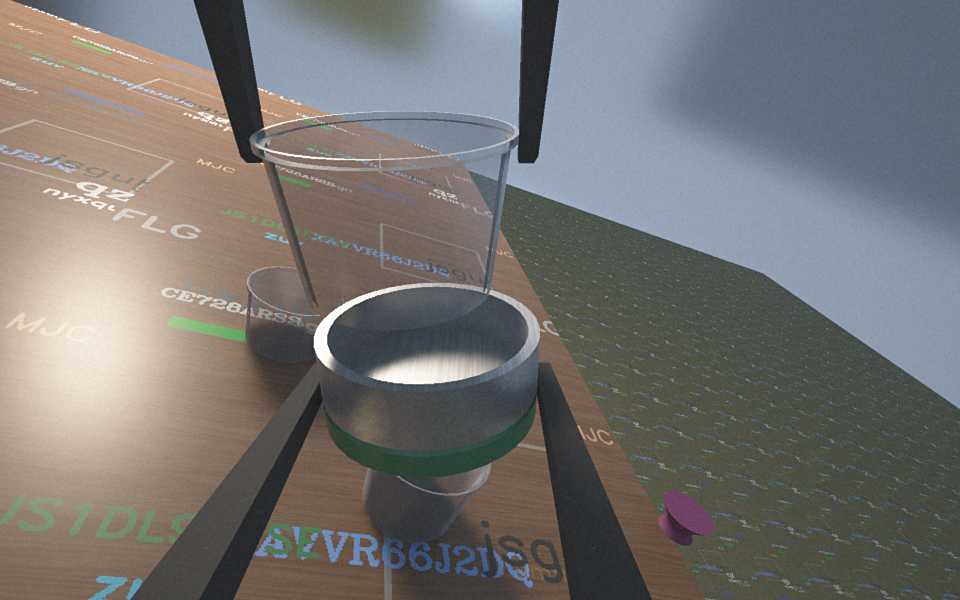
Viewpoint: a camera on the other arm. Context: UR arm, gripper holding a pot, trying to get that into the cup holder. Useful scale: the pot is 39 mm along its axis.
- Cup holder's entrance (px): (428, 327)
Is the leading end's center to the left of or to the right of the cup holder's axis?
Left
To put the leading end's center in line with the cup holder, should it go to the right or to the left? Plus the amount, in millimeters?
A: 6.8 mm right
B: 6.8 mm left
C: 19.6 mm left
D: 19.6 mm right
A
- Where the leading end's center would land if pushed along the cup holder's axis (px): (403, 323)
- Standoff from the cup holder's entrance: 12.0 mm
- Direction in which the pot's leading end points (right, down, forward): [0.00, 0.89, 0.46]
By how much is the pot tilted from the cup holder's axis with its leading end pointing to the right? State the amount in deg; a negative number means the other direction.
0
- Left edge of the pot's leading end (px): (307, 289)
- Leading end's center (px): (400, 283)
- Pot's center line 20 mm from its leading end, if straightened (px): (395, 210)
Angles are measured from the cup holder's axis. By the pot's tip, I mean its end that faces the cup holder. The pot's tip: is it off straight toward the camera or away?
Away, by 2°.
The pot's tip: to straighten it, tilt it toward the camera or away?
Toward, by 2°.
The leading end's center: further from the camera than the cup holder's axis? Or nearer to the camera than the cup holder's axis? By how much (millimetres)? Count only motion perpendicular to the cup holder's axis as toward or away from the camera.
Further, 2.8 mm
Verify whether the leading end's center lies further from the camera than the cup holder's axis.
Yes
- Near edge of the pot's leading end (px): (401, 329)
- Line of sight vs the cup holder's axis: 62°
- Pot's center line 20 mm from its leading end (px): (395, 211)
